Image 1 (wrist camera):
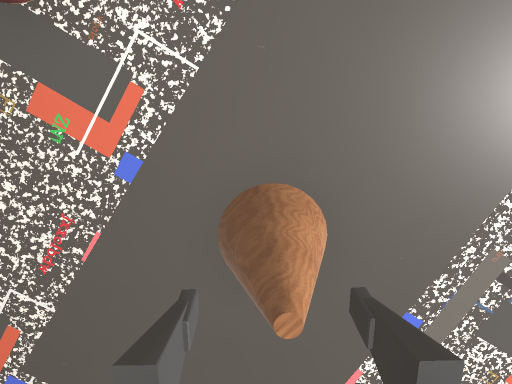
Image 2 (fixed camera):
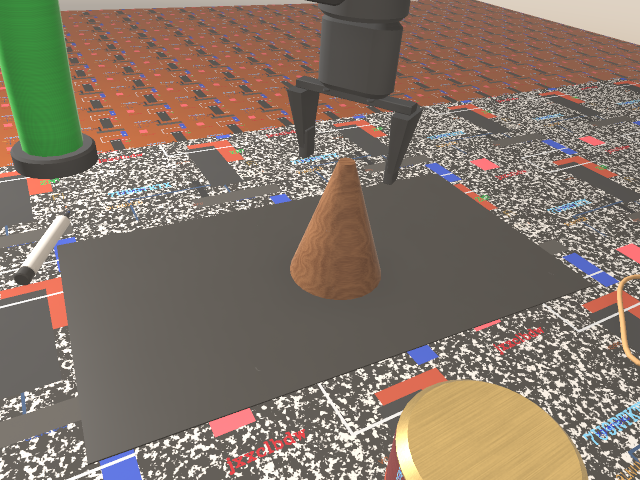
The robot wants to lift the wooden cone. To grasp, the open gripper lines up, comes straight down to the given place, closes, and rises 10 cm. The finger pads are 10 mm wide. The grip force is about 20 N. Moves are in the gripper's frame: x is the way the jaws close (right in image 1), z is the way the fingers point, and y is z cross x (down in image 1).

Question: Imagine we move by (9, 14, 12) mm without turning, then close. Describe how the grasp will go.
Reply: It's held firmly, and lifts cleanly.

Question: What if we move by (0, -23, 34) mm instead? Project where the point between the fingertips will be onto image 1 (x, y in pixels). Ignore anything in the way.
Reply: (270, 223)
